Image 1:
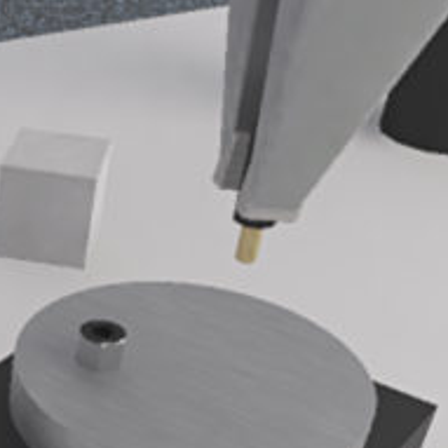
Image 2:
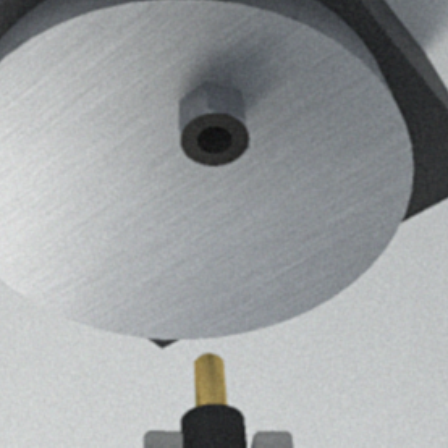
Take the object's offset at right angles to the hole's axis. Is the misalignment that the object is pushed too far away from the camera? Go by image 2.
Yes

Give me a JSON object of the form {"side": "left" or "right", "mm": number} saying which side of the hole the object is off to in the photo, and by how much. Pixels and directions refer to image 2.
{"side": "left", "mm": 3.2}
